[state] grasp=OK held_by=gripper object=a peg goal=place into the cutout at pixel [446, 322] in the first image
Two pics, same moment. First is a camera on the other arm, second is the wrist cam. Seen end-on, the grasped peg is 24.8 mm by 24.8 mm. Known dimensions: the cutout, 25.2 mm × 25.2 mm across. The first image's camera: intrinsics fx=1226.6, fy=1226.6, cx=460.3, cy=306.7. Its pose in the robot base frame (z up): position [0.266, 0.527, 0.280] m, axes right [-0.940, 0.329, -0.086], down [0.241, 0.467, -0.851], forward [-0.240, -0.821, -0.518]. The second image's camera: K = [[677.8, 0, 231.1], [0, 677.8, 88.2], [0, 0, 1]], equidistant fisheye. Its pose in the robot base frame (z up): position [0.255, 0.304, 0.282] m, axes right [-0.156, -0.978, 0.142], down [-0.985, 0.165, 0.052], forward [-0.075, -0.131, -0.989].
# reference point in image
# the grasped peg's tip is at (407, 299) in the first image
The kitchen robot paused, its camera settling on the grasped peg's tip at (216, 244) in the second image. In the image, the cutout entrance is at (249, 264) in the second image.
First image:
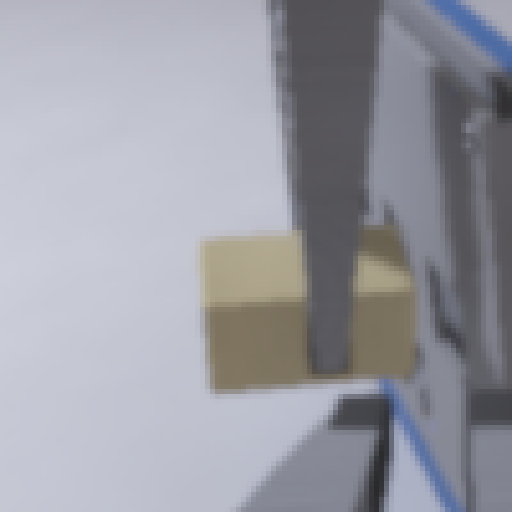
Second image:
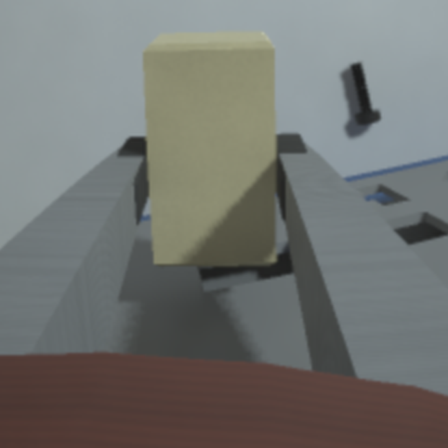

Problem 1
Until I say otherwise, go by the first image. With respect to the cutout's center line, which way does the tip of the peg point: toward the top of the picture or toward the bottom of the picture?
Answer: Down
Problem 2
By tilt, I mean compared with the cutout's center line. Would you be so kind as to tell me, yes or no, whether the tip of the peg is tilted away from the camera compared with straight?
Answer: No
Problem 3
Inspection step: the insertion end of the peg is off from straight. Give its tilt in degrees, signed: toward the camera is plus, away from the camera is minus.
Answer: 2°
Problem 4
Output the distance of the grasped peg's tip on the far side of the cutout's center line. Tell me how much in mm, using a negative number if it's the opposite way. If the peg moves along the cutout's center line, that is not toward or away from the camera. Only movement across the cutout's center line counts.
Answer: -14.4
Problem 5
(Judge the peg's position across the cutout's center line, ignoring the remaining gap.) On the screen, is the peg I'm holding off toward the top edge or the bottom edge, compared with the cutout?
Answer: top
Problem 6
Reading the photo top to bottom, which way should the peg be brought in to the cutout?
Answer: Toward the bottom
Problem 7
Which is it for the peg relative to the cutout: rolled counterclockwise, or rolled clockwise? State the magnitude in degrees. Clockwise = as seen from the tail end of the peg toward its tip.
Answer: Clockwise, 8 degrees
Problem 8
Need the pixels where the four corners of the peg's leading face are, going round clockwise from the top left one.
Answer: (400, 231), (418, 289), (414, 369), (397, 308)
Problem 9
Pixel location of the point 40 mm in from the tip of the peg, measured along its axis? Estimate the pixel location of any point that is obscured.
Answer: (228, 314)
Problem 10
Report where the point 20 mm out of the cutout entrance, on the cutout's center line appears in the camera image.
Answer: (366, 342)
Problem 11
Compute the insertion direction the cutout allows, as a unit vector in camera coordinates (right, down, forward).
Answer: [0.94, -0.24, 0.24]
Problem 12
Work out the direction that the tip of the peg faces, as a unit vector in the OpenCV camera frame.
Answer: [0.98, -0.08, 0.20]
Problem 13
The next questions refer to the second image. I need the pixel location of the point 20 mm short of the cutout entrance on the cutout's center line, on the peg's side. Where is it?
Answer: (237, 186)
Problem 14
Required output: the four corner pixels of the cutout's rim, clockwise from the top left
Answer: (194, 258), (288, 240), (312, 269), (204, 291)
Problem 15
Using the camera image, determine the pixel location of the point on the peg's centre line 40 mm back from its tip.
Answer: (210, 64)
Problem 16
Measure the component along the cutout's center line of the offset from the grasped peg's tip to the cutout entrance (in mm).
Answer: 10.9 mm
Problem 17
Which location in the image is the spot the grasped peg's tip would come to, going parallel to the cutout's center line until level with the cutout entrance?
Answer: (224, 290)
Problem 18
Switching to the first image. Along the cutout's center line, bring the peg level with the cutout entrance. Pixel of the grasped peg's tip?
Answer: (452, 288)
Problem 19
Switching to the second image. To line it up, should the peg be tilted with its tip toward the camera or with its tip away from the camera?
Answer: Tilt it 6° with its tip toward the camera.
